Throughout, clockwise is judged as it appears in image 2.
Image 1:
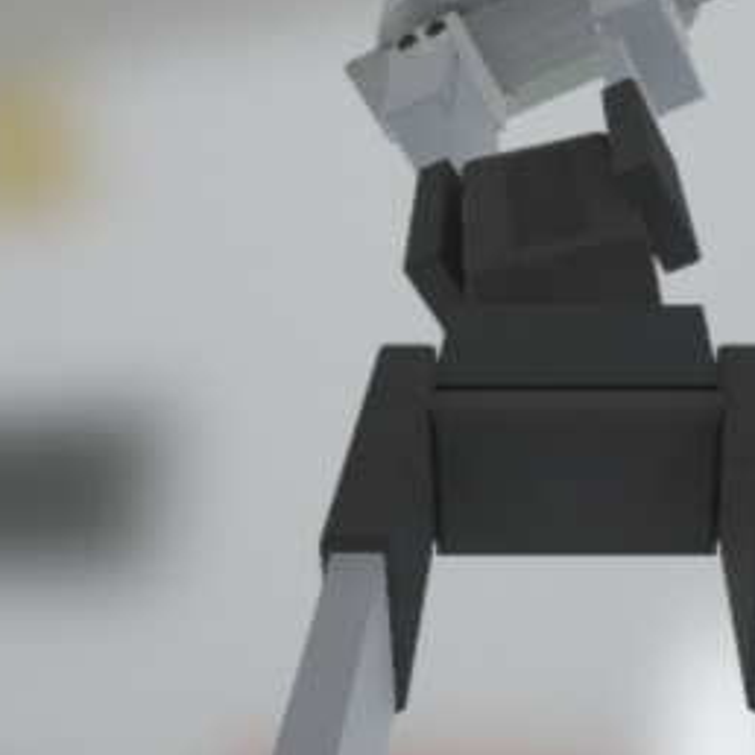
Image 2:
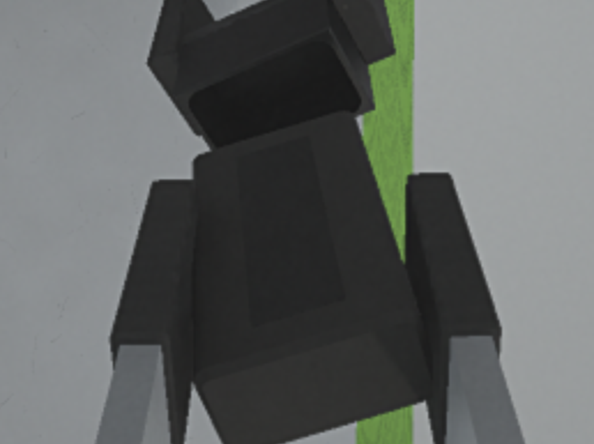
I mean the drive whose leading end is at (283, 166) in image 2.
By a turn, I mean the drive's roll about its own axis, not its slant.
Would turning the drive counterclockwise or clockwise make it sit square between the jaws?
clockwise

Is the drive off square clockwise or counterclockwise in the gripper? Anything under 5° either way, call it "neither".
counterclockwise

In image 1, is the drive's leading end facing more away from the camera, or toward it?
toward

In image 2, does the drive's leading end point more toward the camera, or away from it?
away
